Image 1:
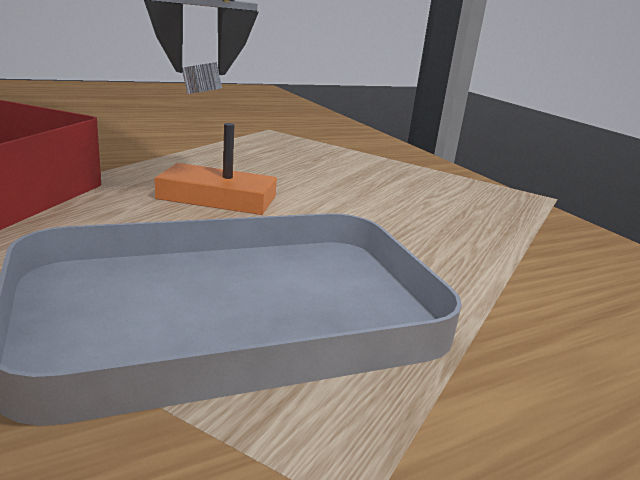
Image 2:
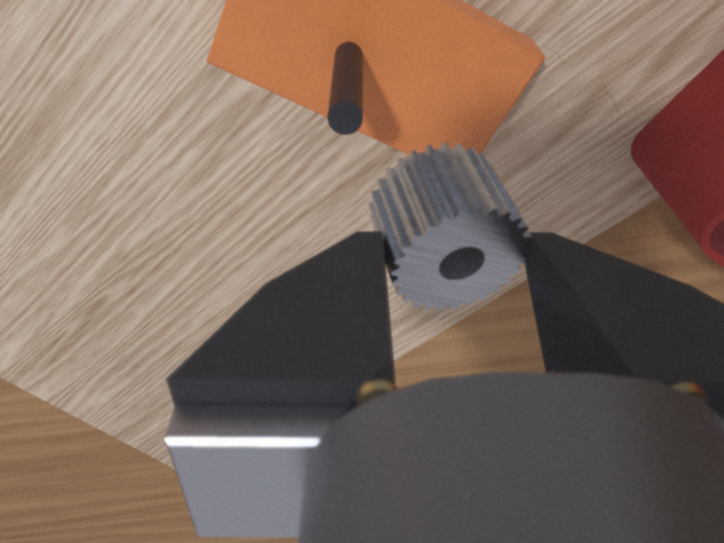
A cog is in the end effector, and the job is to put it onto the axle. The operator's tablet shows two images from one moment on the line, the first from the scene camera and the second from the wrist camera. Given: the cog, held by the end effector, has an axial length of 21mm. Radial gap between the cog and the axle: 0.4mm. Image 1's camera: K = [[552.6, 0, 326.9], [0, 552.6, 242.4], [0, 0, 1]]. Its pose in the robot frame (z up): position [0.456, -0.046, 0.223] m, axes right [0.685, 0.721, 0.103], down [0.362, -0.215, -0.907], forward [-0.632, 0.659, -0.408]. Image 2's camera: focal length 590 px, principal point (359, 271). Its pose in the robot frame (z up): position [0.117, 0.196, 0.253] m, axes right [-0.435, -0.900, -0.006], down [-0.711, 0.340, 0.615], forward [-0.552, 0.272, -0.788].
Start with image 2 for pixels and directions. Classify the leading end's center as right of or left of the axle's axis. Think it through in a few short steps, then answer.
Leading end at (432, 197), axle at (345, 118)
Gap along the axis ≈ 25.5 mm
Pushed straight on, it lands at (423, 146)
Its miss has a component of 75.9 px right
Scale that way ≈ 3.94 px/mm
Offset = 75.9 / 3.94 = 19.3 mm
Final answer: right
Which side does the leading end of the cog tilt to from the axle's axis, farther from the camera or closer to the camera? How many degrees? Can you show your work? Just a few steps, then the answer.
Leading end at (432, 197)
20 mm back along its center line: (460, 261)
If it were straight, that would be at (441, 249)
The difference has a component of 14.8 px farther from the camera
At about 4.02 px/mm, that's 14.8 / 4.02 = 3.7 mm
Its tail end leans asin(3.7 / 20) = 11° that way, so its leading end points closer to the camera
Final answer: 11° closer
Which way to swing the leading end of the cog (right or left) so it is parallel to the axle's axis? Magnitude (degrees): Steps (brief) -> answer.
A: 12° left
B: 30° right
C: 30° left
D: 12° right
Leading end at (432, 197)
20 mm back along its center line: (460, 261)
If it were straight, that would be at (441, 249)
The difference has a component of 20.0 px right
At about 5.05 px/mm, that's 20.0 / 5.05 = 4.0 mm
Its tail end leans asin(4.0 / 20) = 12° that way, so its leading end points left
Final answer: D
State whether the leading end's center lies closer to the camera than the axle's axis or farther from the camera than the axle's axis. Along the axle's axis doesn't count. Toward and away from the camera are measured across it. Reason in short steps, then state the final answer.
Image 2: leading end at (432, 197), axle at (345, 118)
Image 1: leading end at (204, 90), axle at (229, 124)
Let g be the gap along the axis, d the offset away from image 2's camera, and s the offset to the right in image 2
s ≈ 19.2 mm
In image 2 it looks 15.8 mm out along the axis: 0.4 g + 0.91 d - 0.15 s = 15.8
In image 1 it looks 25.8 mm out along the axis: 0.97 g + 0.22 d - 0.05 s = 25.8
Solving: g = 25.5 mm, d = 9.3 mm
Final answer: farther
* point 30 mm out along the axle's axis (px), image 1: (230, 88)
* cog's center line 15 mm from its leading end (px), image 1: (200, 72)
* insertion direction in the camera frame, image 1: [-0.10, 0.91, 0.41]
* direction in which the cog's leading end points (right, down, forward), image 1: [0.15, 0.94, 0.32]
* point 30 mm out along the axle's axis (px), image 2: (341, 177)
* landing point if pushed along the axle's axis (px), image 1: (204, 121)
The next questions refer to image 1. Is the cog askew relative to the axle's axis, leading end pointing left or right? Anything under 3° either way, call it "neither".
right
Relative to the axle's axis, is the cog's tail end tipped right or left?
left
